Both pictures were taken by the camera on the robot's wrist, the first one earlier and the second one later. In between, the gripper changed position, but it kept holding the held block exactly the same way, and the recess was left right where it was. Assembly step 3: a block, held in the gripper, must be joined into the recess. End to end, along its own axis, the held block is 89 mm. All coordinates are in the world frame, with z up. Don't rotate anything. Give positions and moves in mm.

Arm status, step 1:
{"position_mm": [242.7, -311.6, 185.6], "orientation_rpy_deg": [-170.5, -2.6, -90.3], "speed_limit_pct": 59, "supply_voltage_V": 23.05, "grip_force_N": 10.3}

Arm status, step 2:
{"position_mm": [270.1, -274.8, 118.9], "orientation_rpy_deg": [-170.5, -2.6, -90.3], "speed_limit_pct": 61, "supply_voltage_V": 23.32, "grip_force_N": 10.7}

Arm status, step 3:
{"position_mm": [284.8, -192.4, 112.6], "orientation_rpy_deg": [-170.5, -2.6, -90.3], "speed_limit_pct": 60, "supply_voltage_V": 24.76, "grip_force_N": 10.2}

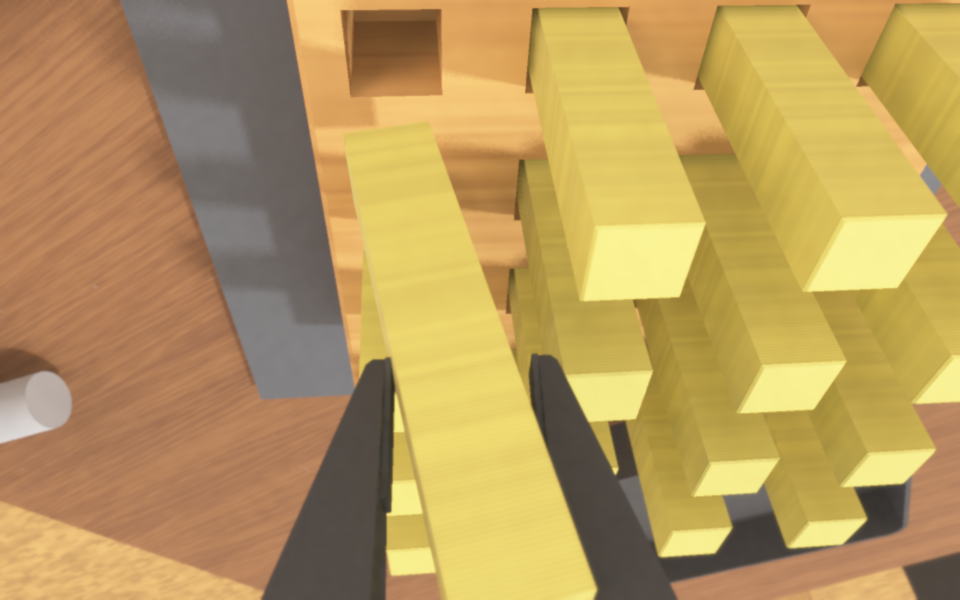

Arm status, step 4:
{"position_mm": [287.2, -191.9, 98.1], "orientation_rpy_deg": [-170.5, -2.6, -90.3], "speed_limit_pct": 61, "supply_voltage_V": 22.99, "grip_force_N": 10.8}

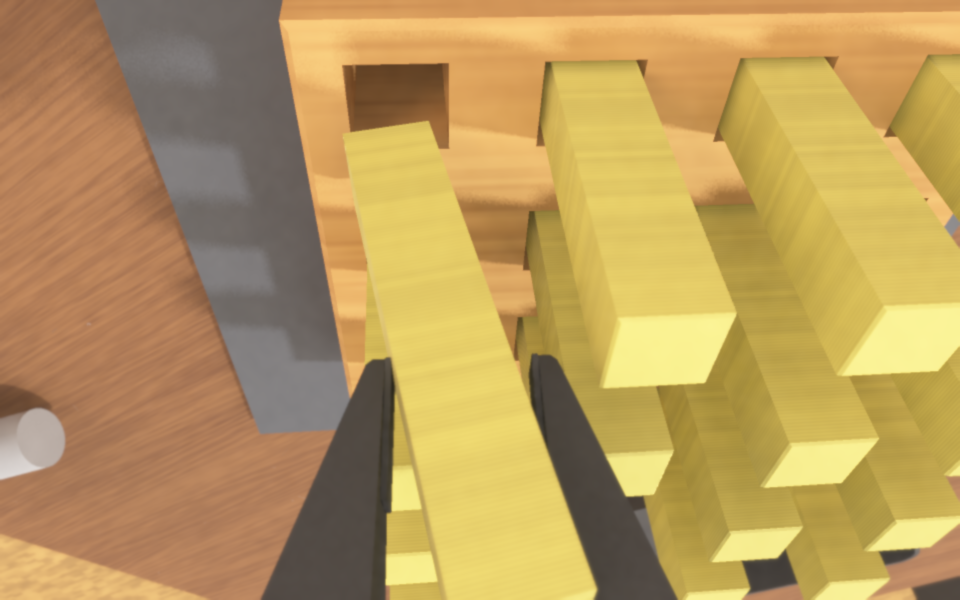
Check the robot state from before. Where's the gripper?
[287.2, -191.9, 98.1]
